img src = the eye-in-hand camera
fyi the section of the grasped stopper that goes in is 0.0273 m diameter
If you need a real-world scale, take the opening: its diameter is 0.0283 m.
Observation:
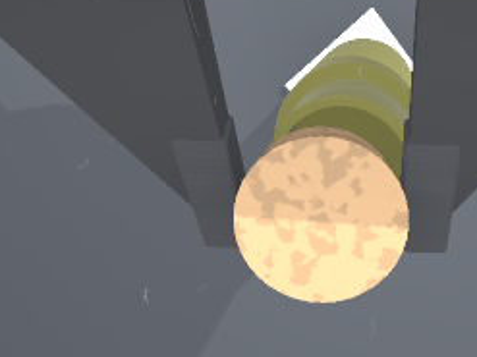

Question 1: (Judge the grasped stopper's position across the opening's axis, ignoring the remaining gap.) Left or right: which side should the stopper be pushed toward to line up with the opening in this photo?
right
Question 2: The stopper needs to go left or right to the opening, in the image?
Right
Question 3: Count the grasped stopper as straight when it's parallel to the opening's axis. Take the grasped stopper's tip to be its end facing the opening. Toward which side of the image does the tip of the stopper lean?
Left
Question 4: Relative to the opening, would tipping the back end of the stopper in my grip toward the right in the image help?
No
